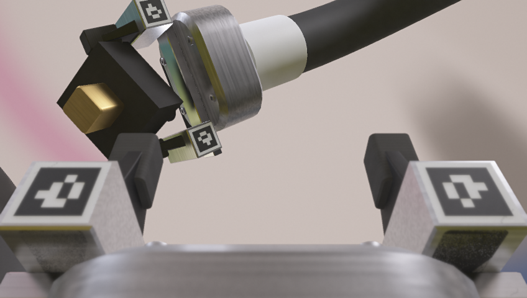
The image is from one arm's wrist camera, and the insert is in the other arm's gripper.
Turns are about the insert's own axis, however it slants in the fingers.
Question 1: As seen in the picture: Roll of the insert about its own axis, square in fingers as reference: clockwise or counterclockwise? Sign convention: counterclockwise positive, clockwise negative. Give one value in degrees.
+23.8
